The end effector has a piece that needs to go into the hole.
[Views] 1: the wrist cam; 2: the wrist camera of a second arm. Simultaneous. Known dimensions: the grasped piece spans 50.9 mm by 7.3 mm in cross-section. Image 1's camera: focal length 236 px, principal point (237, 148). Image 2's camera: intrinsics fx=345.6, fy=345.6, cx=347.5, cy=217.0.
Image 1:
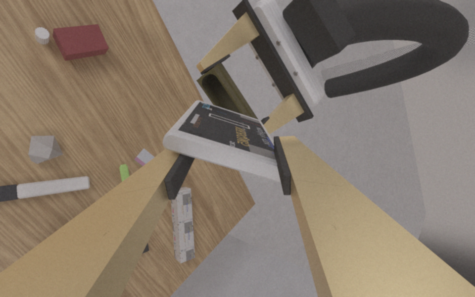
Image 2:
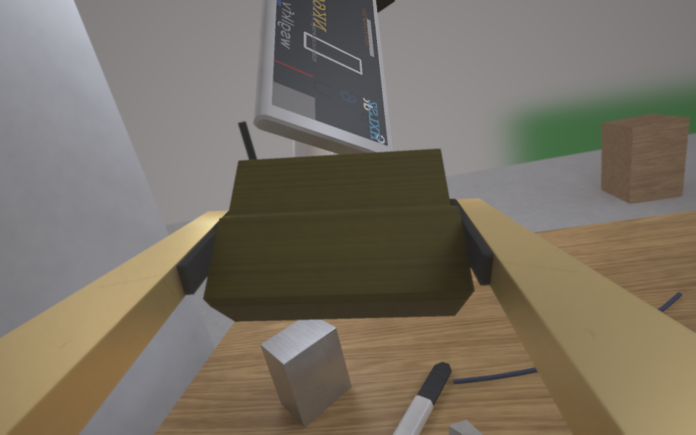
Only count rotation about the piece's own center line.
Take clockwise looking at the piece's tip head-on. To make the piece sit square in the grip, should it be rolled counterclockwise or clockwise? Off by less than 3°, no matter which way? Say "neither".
Clockwise

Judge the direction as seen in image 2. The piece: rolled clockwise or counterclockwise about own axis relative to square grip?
Counterclockwise

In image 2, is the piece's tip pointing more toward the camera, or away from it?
Toward

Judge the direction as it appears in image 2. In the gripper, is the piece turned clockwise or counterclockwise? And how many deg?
23° counterclockwise
